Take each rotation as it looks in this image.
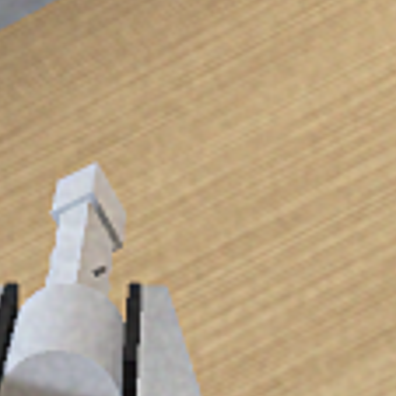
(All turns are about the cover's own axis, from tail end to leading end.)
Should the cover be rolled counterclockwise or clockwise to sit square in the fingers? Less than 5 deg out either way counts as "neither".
Clockwise

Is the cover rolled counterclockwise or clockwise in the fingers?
Counterclockwise
